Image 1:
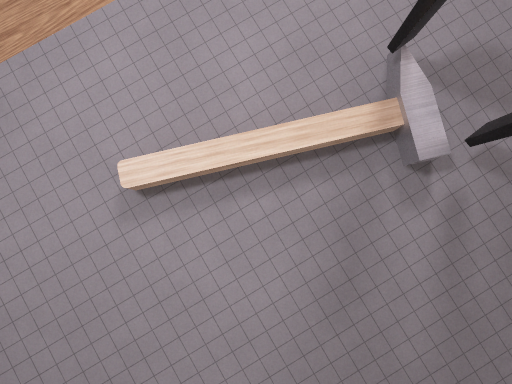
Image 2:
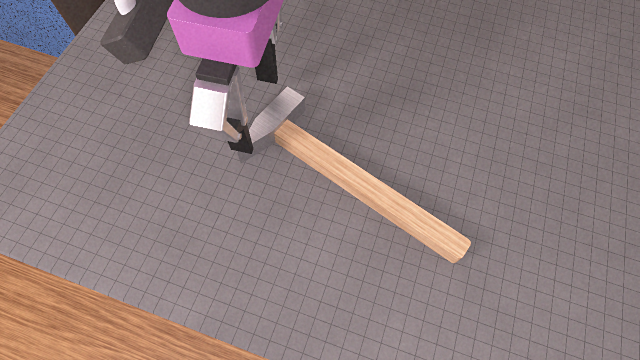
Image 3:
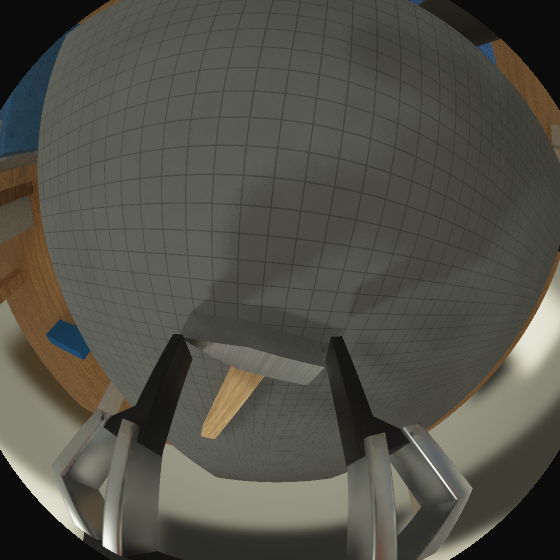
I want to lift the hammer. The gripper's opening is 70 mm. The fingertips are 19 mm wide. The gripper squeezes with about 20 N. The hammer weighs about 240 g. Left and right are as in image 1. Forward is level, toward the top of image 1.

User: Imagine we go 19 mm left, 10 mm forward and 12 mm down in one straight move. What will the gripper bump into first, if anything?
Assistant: The hammer
